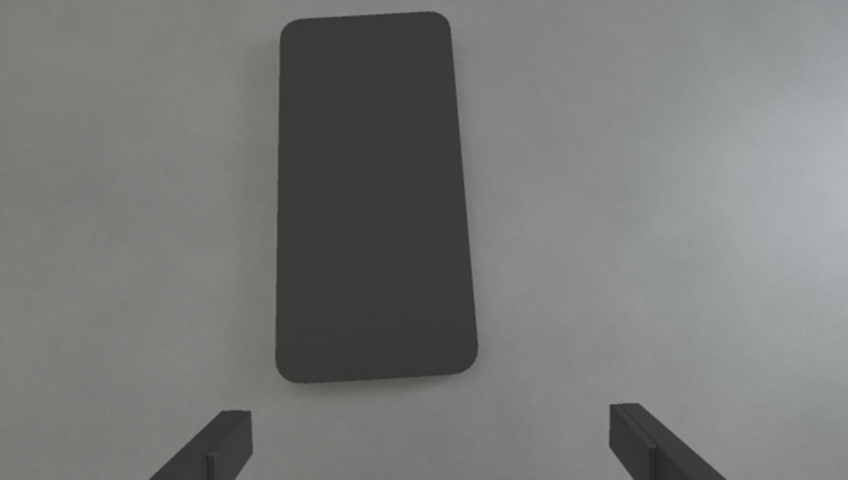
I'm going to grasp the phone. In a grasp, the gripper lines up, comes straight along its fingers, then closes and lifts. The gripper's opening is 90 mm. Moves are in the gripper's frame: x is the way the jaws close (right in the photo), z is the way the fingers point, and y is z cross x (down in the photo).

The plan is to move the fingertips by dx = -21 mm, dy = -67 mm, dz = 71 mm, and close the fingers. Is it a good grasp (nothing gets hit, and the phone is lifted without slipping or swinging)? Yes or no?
Yes

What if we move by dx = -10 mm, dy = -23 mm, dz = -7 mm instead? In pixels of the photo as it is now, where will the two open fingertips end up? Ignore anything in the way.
(198, 351) and (577, 344)

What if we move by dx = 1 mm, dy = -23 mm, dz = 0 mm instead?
(251, 343) and (612, 336)
